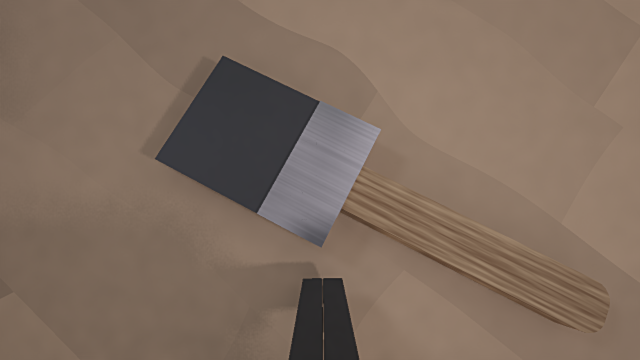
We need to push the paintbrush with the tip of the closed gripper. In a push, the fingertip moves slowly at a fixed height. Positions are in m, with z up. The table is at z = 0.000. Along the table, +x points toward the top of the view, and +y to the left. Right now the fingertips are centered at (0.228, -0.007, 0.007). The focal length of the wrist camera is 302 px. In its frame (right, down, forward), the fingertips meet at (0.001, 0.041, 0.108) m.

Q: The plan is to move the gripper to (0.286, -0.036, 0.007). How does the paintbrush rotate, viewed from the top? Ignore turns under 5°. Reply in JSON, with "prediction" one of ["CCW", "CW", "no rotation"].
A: {"prediction": "CCW"}
